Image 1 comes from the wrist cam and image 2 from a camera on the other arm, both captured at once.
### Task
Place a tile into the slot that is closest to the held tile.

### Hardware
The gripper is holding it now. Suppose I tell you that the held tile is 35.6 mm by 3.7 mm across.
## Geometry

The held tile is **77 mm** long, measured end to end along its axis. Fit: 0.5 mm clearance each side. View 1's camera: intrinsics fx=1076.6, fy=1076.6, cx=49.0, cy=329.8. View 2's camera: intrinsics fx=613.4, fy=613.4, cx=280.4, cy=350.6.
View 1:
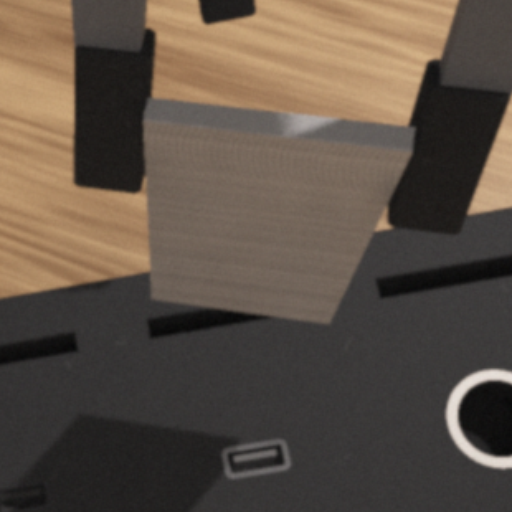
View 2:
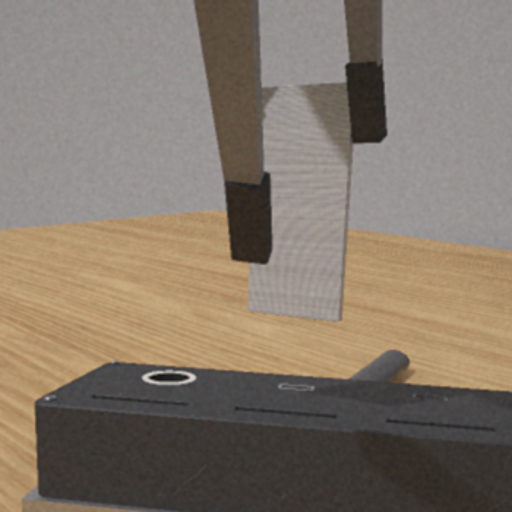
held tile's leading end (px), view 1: [240, 303]
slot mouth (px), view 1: [225, 315]
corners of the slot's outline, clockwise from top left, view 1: [146, 319], [301, 292], [305, 310], [150, 338]
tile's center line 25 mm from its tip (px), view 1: [249, 260]
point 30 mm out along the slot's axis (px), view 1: [233, 271]
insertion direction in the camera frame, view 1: [0.11, 0.29, 0.95]
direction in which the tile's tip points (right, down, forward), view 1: [0.11, 0.29, 0.95]
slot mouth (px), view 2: [285, 411]
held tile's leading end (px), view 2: [293, 316]
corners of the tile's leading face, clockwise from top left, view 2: [247, 311], [252, 310], [342, 320], [338, 322]
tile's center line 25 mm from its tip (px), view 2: [297, 245]
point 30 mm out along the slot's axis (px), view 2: [289, 328]
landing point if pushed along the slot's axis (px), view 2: [289, 405]
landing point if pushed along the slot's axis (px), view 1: [231, 348]
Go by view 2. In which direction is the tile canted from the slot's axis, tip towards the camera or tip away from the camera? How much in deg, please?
0°
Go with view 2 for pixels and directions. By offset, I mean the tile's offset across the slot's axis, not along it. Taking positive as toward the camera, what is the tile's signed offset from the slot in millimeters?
-8.0 mm
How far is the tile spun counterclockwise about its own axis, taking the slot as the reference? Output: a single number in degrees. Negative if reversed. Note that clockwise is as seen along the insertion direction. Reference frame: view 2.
-19
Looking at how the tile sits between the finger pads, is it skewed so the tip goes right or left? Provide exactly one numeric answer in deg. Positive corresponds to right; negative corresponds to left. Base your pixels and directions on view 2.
-1
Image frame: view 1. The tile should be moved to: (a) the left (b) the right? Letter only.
a
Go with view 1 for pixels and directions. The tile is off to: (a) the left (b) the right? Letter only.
b
